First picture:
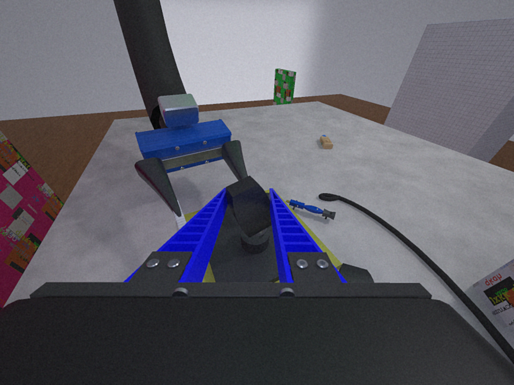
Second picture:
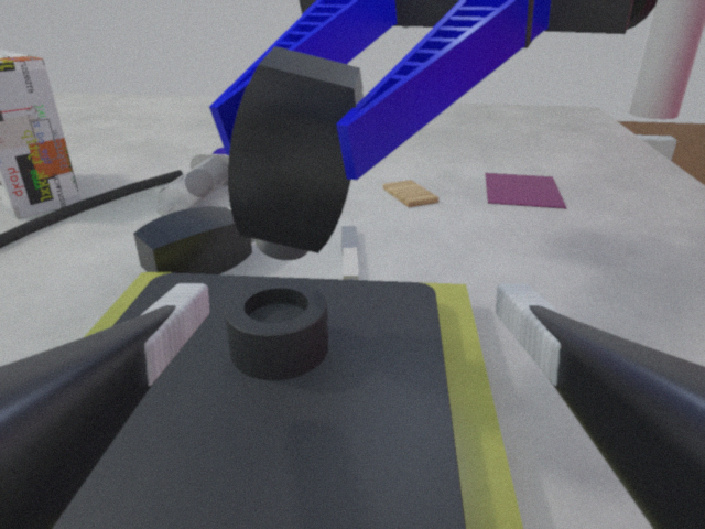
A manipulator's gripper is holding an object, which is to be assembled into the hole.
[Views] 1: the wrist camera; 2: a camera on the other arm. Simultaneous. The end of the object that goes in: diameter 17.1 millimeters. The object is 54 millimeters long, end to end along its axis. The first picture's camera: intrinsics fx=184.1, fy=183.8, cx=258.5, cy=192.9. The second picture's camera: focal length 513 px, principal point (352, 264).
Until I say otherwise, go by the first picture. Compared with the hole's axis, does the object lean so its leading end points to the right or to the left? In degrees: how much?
right, 15°
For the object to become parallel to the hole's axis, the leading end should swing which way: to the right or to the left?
left
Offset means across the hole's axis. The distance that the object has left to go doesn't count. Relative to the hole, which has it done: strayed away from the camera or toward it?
toward
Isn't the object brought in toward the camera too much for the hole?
Yes
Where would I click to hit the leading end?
(258, 229)
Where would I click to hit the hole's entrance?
(254, 232)
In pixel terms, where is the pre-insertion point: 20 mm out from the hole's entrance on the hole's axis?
(255, 219)
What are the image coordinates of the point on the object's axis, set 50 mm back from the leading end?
(243, 189)
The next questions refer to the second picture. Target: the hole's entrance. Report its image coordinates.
(276, 304)
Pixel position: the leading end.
(282, 244)
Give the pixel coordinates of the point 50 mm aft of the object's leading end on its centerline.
(309, 82)
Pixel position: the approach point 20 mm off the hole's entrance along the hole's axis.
(271, 245)
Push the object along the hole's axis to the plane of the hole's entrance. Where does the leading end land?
(285, 287)
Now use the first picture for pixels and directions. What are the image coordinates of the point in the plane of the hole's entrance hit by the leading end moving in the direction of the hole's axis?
(258, 239)
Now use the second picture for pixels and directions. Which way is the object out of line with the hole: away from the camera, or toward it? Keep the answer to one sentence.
It is out of line away from the camera.
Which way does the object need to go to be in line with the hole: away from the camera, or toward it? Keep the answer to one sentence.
It needs to go toward the camera.
